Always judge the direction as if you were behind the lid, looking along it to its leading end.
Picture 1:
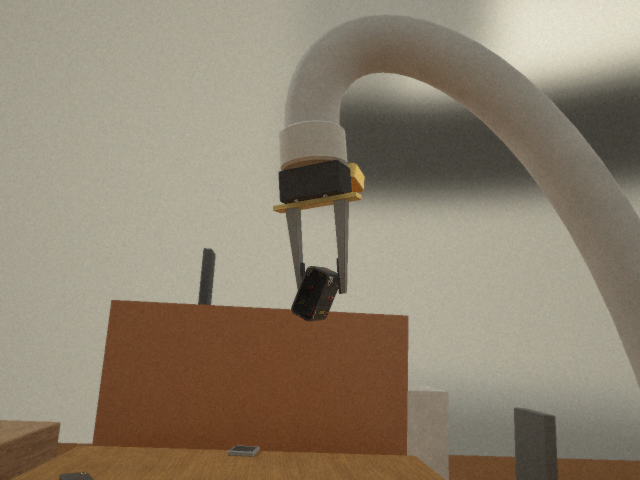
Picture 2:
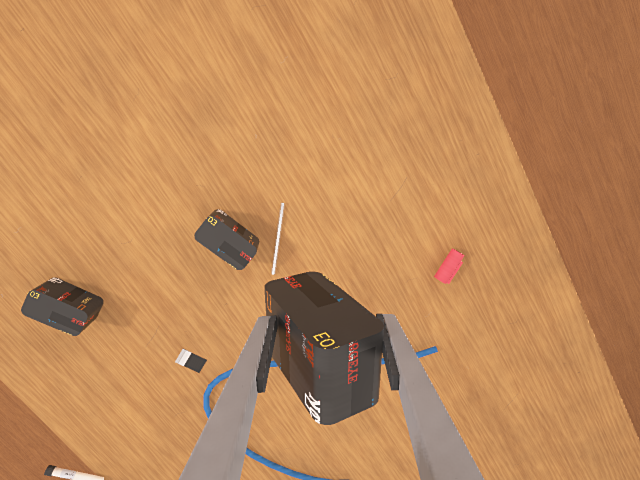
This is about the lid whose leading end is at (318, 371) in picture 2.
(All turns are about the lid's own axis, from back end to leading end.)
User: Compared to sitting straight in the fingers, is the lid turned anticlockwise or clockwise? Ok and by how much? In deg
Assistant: Anticlockwise, 29 deg
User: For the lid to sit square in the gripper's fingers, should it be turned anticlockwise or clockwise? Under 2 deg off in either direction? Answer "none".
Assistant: Clockwise
